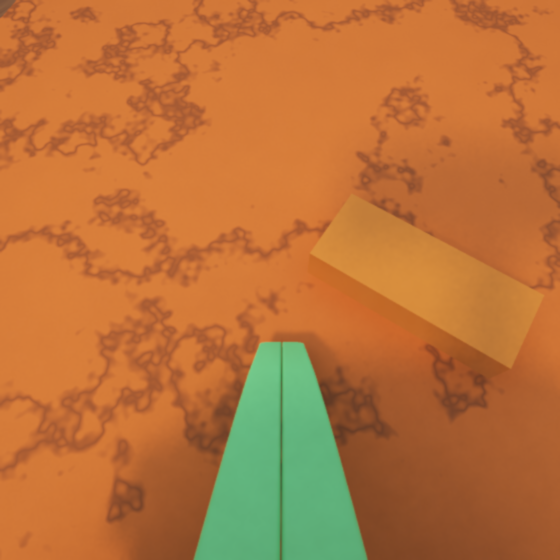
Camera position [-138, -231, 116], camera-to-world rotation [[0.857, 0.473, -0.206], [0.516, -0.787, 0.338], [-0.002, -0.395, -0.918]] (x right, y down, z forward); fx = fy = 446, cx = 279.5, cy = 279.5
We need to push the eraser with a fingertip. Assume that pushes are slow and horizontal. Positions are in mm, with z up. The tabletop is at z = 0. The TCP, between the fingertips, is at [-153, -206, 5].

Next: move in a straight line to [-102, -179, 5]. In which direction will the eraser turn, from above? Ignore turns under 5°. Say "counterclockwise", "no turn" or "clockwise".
counterclockwise
